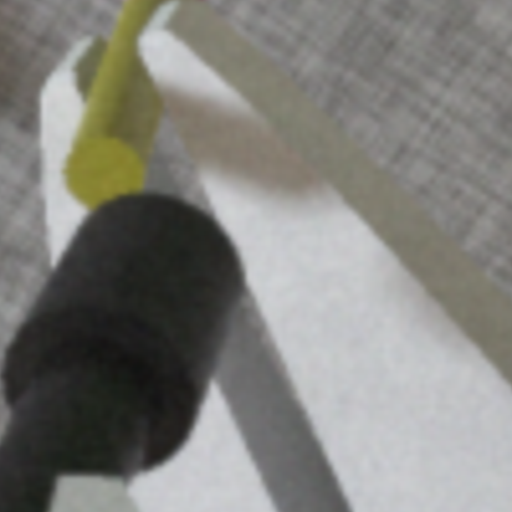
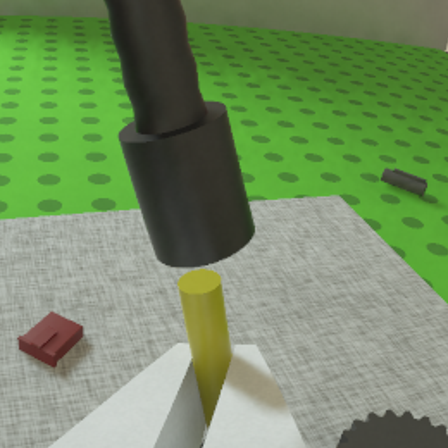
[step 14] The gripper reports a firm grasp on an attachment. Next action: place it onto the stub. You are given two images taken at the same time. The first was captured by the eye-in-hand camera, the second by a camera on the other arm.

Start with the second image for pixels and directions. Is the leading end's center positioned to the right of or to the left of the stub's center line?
right

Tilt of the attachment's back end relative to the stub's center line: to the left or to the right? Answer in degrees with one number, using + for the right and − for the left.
-8

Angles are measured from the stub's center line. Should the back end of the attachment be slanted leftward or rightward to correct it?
It should be slanted rightward.

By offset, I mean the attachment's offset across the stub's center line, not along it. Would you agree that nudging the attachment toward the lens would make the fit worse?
Yes

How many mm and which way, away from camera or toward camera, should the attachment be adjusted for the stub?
6.8 mm away from the camera.

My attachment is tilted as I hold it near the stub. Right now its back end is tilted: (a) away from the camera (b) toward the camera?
a

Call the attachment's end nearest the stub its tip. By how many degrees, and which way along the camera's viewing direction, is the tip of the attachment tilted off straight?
3° toward the camera
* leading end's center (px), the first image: (156, 272)
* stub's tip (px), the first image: (103, 174)
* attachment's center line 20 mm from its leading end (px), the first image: (95, 399)
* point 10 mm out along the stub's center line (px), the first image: (88, 222)
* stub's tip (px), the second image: (199, 281)
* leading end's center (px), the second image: (205, 241)
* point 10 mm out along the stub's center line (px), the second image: (191, 229)
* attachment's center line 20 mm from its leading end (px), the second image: (170, 114)
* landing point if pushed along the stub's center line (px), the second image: (214, 302)
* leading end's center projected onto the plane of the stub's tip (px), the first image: (169, 215)
